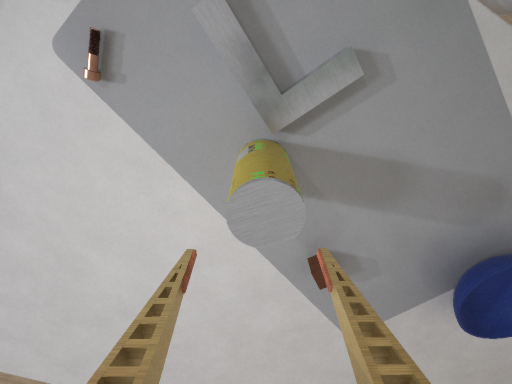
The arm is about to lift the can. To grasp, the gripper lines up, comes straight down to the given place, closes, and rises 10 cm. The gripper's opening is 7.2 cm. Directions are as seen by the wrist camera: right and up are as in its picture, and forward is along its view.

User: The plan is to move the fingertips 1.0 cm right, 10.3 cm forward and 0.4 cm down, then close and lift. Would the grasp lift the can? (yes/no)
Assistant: no

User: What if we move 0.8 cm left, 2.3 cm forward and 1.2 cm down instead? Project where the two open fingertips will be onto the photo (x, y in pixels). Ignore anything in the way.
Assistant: (192, 262) and (297, 261)

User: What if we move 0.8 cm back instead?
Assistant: (193, 255) and (320, 254)

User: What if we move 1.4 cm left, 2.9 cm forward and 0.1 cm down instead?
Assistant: (186, 244) and (287, 243)

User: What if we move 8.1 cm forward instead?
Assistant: (217, 231) and (296, 230)
